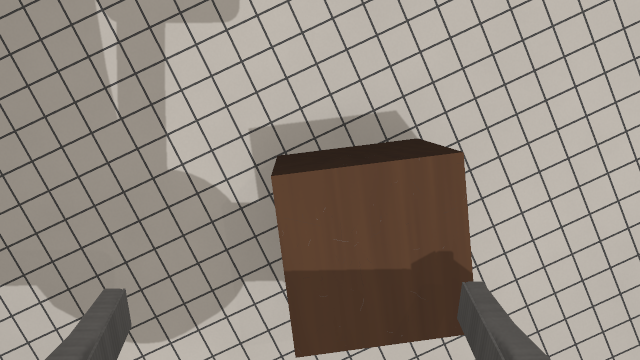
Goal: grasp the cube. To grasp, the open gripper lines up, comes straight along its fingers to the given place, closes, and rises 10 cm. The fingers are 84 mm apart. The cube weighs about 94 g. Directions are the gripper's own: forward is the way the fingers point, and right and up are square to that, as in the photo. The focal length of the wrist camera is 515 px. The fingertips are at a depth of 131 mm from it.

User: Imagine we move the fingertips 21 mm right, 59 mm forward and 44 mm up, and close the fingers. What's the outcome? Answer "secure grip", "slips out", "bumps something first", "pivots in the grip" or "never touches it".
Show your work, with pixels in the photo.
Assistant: Open fingertips: (228, 81) and (484, 81)
Their height above the table: 24 mm
Way in: clear.
Between the pads: nothing. They close 7 mm to the side of it.
Answer: never touches it

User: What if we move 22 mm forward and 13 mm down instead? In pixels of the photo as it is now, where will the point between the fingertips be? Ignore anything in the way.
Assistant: (296, 294)

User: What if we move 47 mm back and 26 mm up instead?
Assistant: (297, 354)
